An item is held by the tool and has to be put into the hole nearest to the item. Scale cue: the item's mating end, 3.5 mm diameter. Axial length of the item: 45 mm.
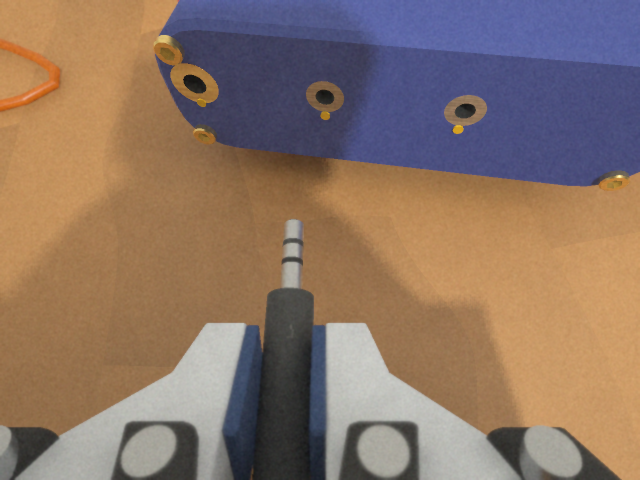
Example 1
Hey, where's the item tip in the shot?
(294, 222)
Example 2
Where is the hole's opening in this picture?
(324, 97)
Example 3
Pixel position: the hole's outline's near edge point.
(326, 89)
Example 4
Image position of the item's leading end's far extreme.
(293, 226)
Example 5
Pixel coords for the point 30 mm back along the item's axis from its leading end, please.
(285, 408)
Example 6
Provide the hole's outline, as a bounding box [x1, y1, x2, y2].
[315, 89, 334, 104]
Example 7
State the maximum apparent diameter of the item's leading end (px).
14 px
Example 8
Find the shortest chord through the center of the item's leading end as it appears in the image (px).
8 px
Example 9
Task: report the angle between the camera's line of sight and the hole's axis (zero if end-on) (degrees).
43 degrees
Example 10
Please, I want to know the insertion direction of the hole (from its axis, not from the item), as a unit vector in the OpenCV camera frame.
[0.17, -0.87, 0.46]
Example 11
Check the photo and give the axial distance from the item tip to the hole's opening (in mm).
26 mm
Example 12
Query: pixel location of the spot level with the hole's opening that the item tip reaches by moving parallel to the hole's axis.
(319, 114)
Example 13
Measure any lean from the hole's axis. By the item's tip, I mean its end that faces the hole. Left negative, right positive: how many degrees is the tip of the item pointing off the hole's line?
-9°
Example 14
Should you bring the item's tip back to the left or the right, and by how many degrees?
The right, 9°
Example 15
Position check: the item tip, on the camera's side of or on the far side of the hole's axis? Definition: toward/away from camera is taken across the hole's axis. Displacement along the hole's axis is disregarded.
Far side
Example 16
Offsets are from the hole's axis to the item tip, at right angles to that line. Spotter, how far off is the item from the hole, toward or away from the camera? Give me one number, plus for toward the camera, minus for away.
-5 mm
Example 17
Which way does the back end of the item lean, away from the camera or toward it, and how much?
Toward the camera, 6 degrees.
